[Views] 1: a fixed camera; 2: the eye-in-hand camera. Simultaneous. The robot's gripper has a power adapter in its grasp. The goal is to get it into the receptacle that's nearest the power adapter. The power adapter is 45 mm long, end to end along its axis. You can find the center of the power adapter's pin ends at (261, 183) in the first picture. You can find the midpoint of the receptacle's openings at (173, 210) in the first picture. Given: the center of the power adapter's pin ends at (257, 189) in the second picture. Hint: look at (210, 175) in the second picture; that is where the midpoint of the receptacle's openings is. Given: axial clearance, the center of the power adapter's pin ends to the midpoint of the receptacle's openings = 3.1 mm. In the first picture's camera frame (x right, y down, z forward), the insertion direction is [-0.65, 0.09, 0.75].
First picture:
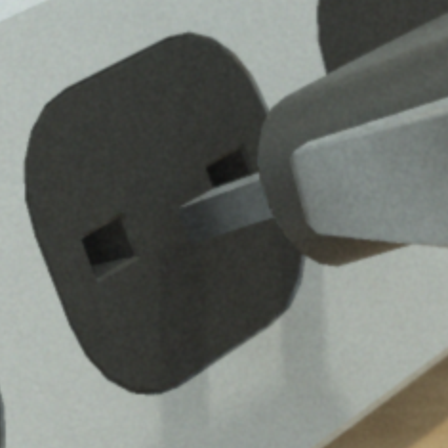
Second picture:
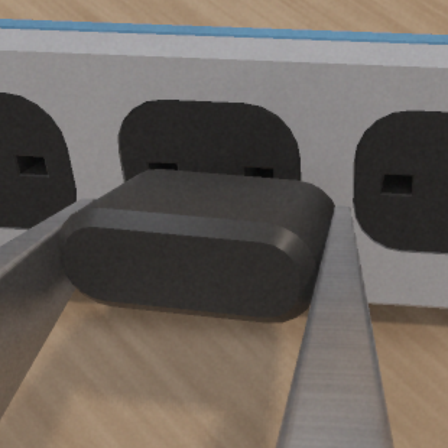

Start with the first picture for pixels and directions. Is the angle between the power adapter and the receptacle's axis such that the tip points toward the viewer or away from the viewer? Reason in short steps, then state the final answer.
If it were straight, the power adapter would be seen about 51° from end-on
It's seen about 48° from end-on
Its tail end leans 51 - 48 = 3° toward the viewer, so its tip points away from the viewer
Final answer: Away
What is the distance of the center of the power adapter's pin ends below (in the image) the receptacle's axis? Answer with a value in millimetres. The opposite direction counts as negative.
-0.5
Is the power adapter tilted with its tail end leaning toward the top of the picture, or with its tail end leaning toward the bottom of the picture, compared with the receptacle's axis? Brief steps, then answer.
Tip at (261, 183)
10 mm back along its center line: (330, 159)
If it were straight, that would be at (335, 164)
The difference has a component of 6.1 px toward the top of the picture
At about 9.6 px/mm, that's 6.1 / 9.6 = 0.6 mm
Its tail end leans asin(0.6 / 10) = 3° that way, so its tip points toward the bottom of the picture
Final answer: Up
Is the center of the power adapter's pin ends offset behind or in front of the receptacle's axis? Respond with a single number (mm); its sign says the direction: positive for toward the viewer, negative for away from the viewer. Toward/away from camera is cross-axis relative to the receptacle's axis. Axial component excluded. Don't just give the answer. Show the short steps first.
The first picture: tip at (261, 183), receptacle at (173, 210)
The second picture: tip at (257, 189), receptacle at (210, 175)
Let g be the gap along the axis, d the offset away from the first picture's camera, and s the offset downward in the first picture
s ≈ -0.5 mm
In the first picture it looks 9.9 mm out along the axis: 0.76 g + 0.66 d = 9.9
In the second picture it looks 9.7 mm across the axis (right is positive): 0.86 d + 0.51 s = 9.7
Solving: g = 3.0 mm, d = 11.6 mm
Final answer: -11.6
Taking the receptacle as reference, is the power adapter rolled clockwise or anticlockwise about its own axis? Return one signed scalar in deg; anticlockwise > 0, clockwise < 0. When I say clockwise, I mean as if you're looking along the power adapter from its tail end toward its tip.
-1
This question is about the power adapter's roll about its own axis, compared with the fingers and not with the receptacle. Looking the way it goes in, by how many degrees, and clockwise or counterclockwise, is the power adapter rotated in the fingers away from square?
It's rotated 2° clockwise away from square.
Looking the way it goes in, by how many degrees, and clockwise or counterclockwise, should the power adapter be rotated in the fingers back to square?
It should be rotated 2° counterclockwise back to square.
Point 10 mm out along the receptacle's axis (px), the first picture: (245, 192)
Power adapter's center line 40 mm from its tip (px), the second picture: (191, 260)
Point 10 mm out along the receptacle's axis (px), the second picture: (196, 191)
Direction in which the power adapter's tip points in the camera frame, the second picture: [0.13, -0.42, 0.90]
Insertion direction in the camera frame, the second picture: [0.08, -0.48, 0.87]
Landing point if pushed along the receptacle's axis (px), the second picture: (260, 184)
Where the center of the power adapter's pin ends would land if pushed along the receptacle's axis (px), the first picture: (240, 188)
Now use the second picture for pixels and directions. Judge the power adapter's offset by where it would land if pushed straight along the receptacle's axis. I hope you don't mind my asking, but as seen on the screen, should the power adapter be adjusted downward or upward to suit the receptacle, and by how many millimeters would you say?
Upward, 1.9 mm
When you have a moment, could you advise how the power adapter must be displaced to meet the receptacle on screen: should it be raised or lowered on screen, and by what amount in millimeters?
Raised, 1.9 mm
